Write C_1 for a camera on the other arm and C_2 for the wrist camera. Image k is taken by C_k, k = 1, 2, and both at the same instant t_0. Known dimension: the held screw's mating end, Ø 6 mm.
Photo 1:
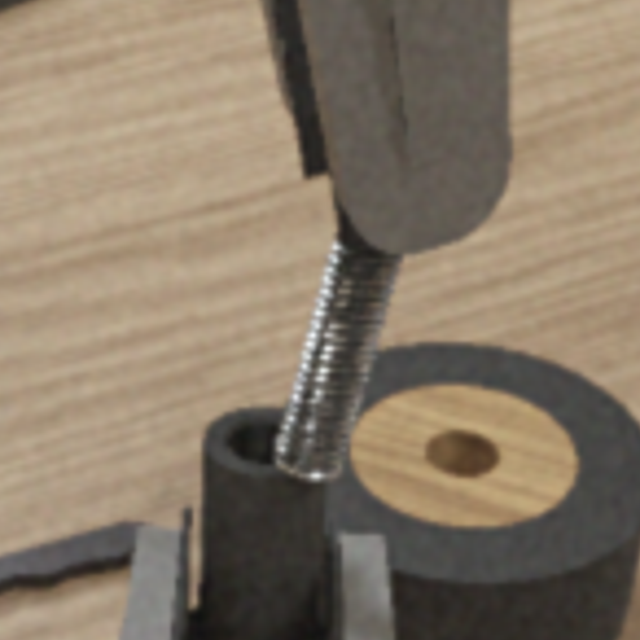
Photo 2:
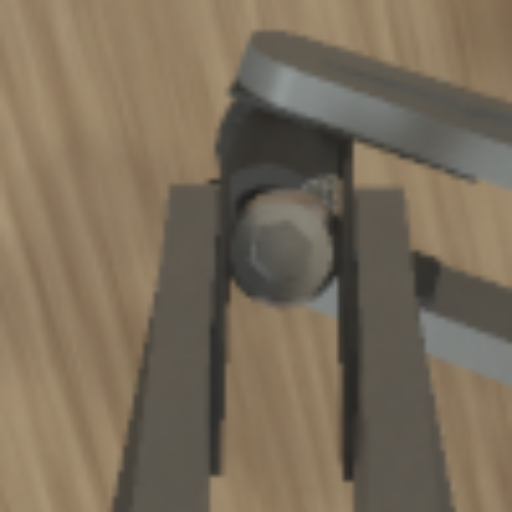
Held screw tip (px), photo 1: (306, 465)
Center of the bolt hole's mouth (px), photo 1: (266, 440)
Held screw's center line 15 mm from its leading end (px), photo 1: (352, 302)
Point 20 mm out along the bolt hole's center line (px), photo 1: (277, 232)
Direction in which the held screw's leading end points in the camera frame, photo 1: [-0.18, 0.83, 0.52]
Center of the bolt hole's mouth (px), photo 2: (267, 221)
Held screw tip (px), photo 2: (328, 206)
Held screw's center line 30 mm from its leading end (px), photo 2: (284, 249)
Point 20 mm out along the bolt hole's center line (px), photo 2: (249, 300)
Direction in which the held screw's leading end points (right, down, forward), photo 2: [0.23, -0.15, 0.96]
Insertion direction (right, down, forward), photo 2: [0.16, -0.37, 0.92]
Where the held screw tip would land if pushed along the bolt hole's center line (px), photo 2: (328, 204)
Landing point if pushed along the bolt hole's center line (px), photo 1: (306, 472)
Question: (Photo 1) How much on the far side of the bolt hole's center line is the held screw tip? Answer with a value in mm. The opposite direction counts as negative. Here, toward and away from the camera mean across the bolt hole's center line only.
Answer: -4.7
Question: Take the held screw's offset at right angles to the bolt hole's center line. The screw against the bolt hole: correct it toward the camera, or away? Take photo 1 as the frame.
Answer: away
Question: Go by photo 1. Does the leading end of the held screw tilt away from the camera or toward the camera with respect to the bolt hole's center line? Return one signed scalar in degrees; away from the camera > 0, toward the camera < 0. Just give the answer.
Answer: -8
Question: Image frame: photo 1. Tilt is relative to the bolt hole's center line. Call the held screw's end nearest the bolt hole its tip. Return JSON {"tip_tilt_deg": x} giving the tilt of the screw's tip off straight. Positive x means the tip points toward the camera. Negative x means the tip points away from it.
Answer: {"tip_tilt_deg": 8}
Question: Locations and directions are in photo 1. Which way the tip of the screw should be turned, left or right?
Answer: It should be turned to the right.
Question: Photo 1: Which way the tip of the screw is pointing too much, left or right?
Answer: It points too much to the left.
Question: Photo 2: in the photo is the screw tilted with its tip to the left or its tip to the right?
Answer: right
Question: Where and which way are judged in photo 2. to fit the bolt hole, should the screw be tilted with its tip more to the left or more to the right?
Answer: left
